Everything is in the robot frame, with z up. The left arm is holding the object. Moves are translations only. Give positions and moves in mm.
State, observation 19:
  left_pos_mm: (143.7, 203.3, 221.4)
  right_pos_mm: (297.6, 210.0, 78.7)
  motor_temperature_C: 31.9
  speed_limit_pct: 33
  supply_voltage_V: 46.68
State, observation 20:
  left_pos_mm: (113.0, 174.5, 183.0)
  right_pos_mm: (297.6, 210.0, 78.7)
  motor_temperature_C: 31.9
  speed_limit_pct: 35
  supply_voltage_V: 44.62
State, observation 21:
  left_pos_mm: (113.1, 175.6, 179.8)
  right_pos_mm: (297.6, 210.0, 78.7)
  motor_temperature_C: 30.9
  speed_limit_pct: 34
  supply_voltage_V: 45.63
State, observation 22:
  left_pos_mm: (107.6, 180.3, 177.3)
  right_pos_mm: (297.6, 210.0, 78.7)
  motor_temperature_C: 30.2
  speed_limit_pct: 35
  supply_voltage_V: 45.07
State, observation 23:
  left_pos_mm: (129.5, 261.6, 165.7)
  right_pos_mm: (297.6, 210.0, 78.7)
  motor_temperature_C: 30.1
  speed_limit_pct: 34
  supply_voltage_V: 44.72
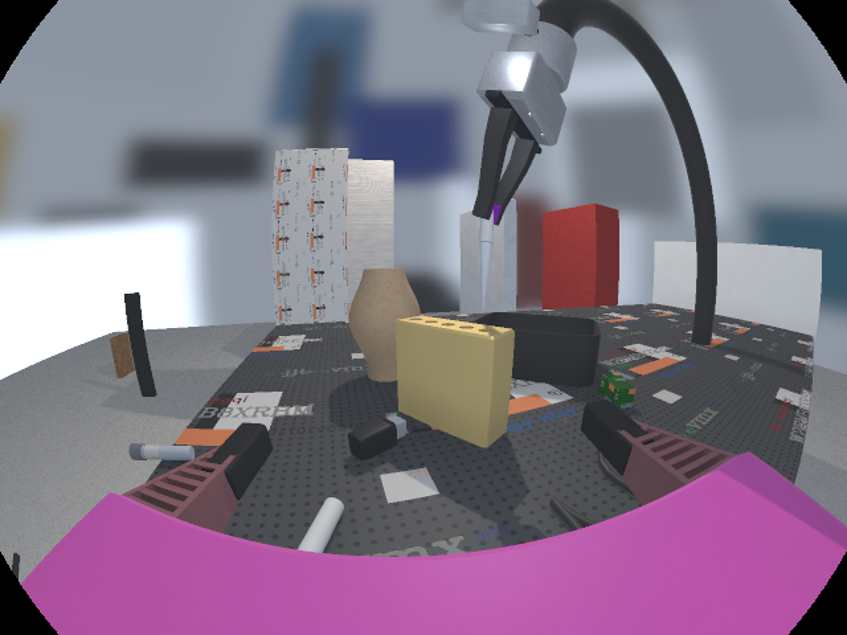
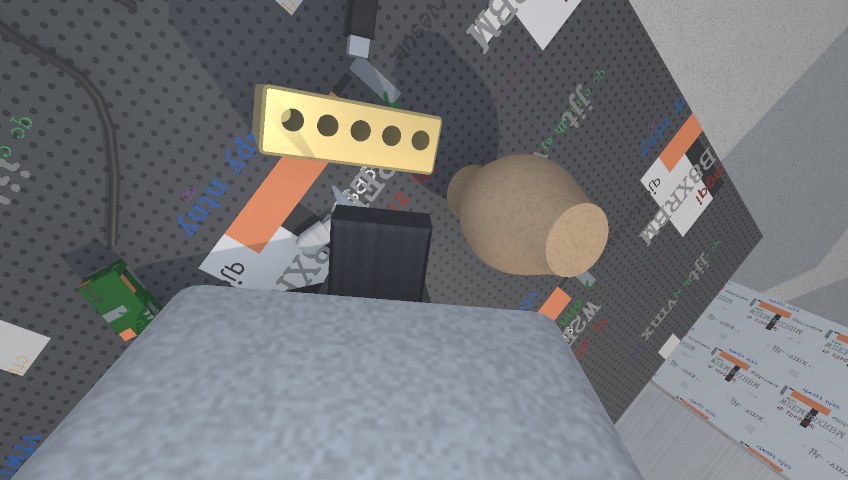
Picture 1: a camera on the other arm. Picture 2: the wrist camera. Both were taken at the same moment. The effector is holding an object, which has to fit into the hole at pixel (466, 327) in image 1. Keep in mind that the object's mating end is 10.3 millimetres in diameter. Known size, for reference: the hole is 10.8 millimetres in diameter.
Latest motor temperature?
30.1 C
